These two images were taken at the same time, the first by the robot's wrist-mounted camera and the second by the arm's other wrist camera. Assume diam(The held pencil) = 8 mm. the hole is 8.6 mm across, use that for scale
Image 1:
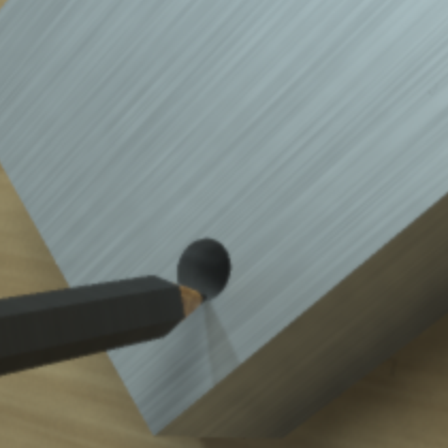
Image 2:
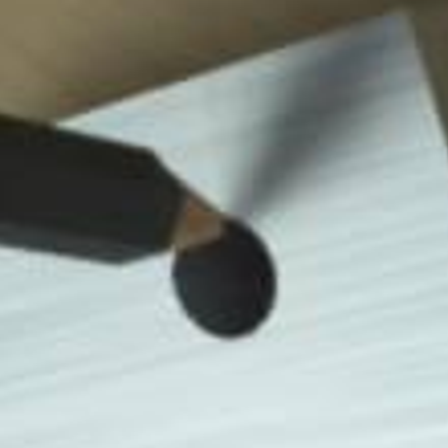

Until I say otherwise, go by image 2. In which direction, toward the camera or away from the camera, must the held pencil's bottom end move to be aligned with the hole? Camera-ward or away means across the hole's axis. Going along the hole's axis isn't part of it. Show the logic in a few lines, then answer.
Image 2: leading end at [230, 226], hole at [223, 277]
Image 1: leading end at [204, 297], hole at [203, 270]
Let g be the gap along the axis, d the offset away from image 2's camera, and s the offset downward in image 2
s ≈ -3.3 mm
In image 2 it looks -1.3 mm out along the axis: 0.55 g + 0.84 d + 0.02 s = -1.3
In image 1 it looks -0.9 mm out along the axis: 0.56 g - 0.57 d + 0.61 s = -0.9
Solving: g = 0.3 mm, d = -1.7 mm
Answer: away
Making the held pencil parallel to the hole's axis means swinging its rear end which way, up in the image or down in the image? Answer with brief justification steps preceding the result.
Leading end at [230, 226]
20 mm back along its center line: [61, 192]
If it were straight, that would be at [59, 258]
The difference has a component of 63.8 px up in the image
At about 16.11 px/mm, that's 63.8 / 16.11 = 4.0 mm
Its rear end leans asin(4.0 / 20) = 12° that way, so its leading end points down in the image
Answer: down
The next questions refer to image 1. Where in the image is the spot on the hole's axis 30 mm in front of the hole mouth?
[60, 240]
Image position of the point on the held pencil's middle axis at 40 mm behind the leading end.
[24, 332]
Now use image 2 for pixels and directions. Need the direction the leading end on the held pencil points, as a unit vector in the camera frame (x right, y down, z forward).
[0.67, 0.20, 0.72]
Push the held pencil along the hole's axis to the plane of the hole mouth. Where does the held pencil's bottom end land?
[232, 226]
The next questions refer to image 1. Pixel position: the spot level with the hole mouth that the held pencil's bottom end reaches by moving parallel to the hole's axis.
[205, 297]
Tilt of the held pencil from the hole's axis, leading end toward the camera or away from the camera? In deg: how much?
away, 6°
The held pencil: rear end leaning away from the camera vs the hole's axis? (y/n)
no
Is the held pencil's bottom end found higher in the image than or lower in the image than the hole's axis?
lower
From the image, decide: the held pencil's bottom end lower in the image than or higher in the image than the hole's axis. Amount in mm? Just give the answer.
lower, 3.5 mm
